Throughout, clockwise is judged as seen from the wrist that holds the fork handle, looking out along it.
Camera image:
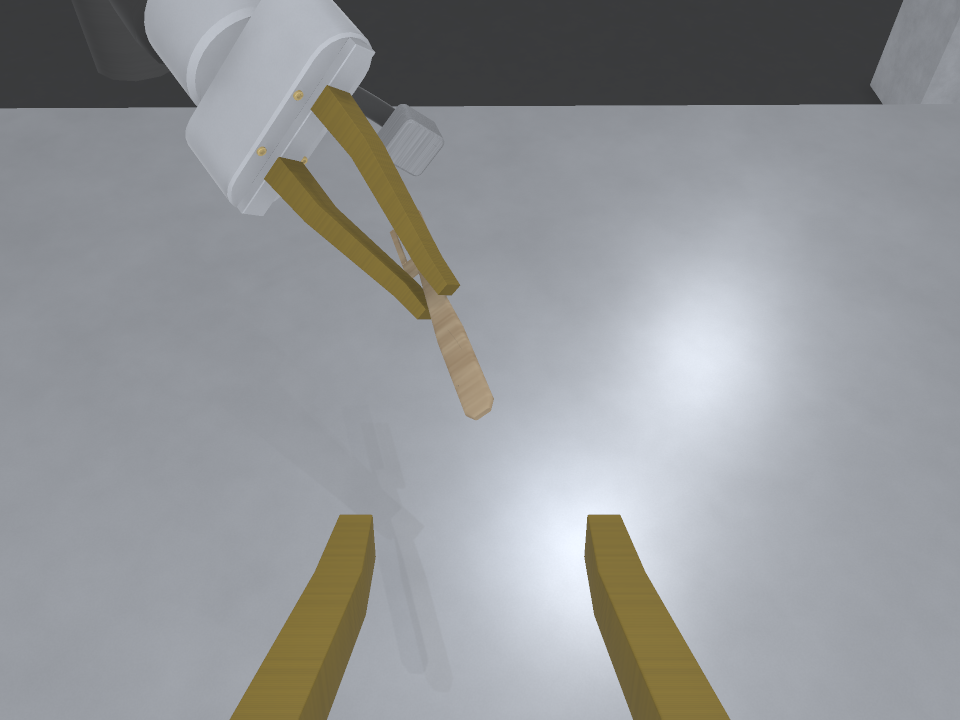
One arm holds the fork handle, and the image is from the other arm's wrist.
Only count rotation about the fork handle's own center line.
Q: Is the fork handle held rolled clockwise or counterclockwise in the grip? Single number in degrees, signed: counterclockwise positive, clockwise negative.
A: 16
